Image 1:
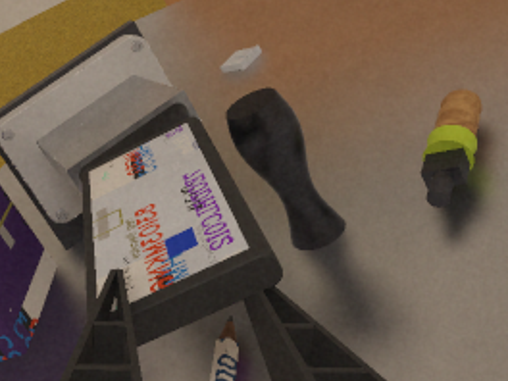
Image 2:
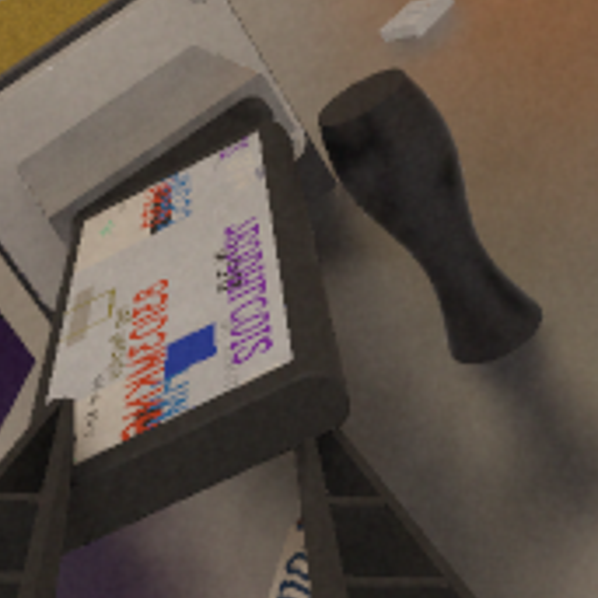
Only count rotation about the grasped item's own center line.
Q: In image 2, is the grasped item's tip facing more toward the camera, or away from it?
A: Away

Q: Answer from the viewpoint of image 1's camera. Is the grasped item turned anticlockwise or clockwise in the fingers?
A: Anticlockwise

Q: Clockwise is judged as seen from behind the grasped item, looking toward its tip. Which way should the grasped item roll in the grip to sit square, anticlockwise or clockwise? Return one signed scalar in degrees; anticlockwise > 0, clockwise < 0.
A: -29

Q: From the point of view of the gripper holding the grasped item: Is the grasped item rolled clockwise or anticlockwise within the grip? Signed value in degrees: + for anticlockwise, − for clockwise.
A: 29
